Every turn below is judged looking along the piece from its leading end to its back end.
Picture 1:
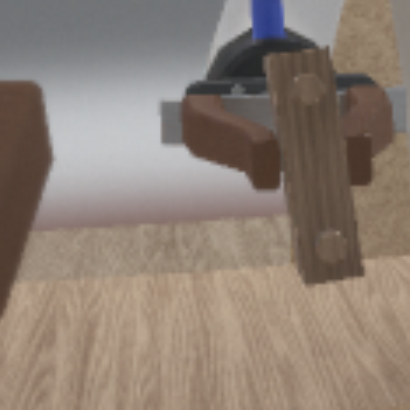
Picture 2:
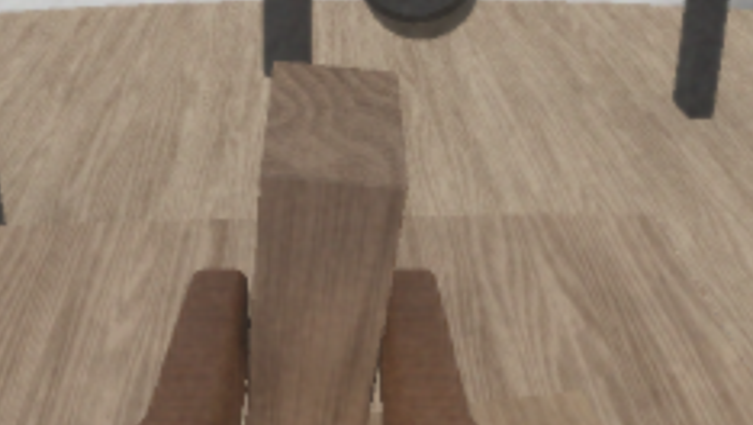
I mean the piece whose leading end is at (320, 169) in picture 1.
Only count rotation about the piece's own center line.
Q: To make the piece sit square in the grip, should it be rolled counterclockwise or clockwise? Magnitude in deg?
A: Clockwise, 6°
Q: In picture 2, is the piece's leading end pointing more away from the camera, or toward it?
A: Away
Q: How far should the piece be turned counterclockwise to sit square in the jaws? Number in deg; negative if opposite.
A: -6
